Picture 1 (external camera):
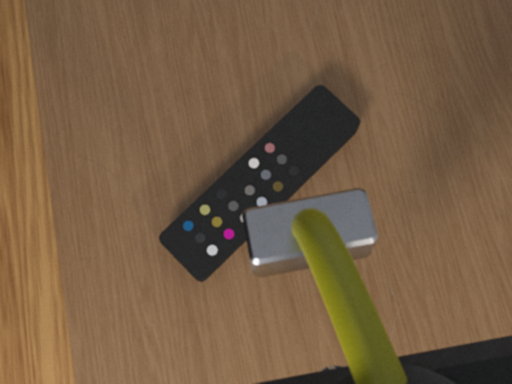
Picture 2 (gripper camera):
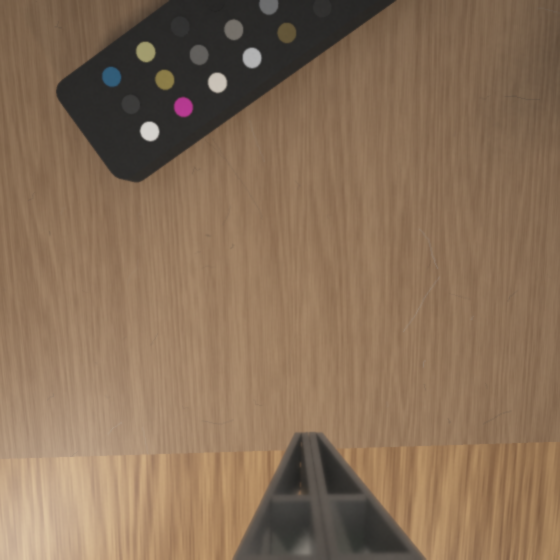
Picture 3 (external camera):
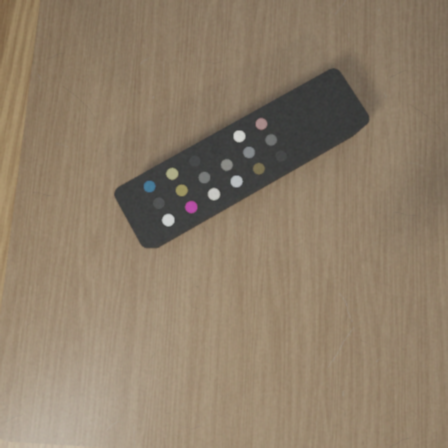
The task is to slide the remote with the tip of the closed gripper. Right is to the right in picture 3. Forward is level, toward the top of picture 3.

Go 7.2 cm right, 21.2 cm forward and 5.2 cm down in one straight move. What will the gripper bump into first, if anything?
Nothing
